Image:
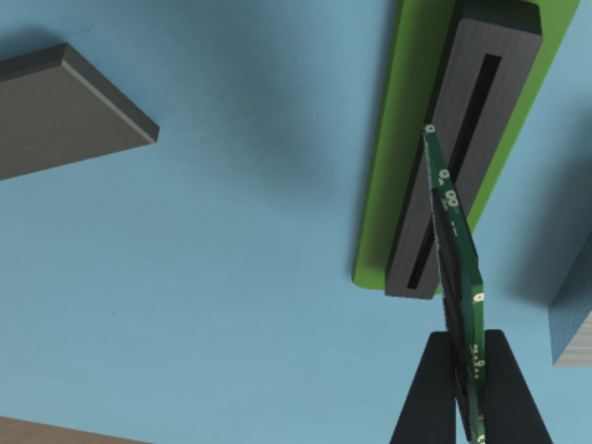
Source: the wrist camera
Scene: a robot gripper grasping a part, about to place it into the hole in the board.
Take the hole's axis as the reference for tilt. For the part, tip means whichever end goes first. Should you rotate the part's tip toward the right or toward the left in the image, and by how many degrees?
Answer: Toward the right, 12°

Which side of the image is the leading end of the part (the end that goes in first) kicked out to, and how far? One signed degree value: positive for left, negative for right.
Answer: 12°

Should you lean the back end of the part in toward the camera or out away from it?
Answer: away

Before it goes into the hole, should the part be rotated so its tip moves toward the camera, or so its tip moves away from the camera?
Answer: It should be rotated so its tip moves toward the camera.

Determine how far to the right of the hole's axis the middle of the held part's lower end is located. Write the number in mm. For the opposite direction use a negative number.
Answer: 0.1

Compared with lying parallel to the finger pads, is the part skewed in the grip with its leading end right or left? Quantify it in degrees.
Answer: left, 12 degrees

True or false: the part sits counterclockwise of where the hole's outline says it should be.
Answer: True.

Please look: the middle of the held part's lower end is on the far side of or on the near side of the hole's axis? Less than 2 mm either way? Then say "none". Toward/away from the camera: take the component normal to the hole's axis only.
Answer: none
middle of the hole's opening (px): [441, 202]
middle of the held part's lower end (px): [443, 280]
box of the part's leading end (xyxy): [423, 131, 456, 368]
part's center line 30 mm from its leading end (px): [479, 410]
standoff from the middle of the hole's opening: 19.6 mm
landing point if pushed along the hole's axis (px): [442, 201]
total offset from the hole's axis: 0.3 mm
